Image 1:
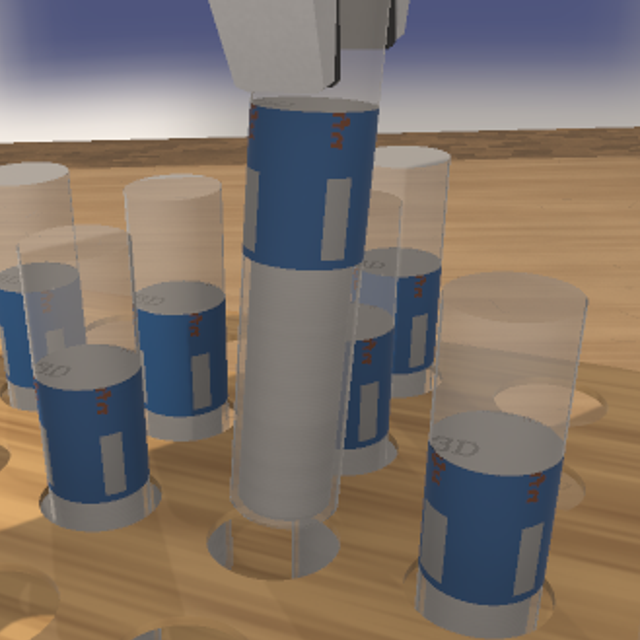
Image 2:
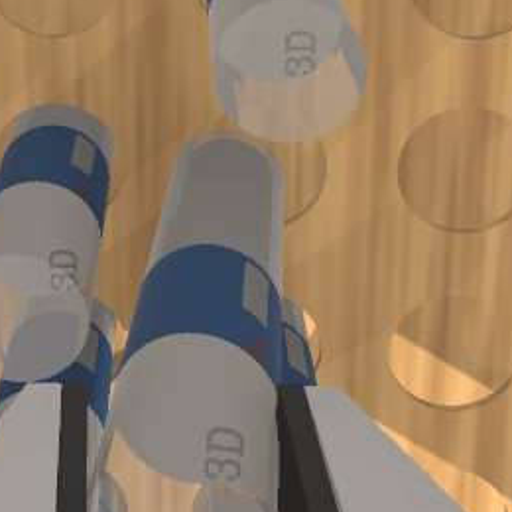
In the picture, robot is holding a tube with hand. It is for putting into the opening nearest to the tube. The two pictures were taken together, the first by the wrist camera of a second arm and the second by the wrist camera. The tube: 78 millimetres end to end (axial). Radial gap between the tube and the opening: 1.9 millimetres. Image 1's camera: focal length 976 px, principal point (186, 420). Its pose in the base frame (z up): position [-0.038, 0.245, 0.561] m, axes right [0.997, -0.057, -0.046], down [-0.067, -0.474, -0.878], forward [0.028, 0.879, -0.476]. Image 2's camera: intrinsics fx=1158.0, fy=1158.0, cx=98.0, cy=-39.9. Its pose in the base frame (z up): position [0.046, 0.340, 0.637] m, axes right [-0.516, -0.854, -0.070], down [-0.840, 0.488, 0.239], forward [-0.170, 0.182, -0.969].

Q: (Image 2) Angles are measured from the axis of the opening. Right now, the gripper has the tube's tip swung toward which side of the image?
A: Right
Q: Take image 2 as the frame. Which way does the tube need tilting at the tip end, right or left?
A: Left
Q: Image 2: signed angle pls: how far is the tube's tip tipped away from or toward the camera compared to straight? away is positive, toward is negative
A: +3°
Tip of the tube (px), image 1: (283, 504)
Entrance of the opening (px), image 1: (273, 539)
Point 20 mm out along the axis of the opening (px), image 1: (272, 422)
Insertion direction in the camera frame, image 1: [0.05, 0.88, 0.48]
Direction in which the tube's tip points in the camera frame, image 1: [-0.03, 0.91, 0.42]
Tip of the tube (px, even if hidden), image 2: (228, 178)
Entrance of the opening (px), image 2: (259, 168)
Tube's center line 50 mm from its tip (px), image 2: (202, 361)
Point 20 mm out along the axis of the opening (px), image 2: (268, 230)
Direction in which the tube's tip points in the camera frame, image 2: [0.16, -0.20, 0.97]
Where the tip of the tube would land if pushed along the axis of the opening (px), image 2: (227, 169)
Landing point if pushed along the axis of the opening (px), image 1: (283, 522)
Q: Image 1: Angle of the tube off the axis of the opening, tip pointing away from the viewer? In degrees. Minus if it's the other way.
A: -4
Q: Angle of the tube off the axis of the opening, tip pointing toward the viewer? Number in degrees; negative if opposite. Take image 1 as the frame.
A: 4
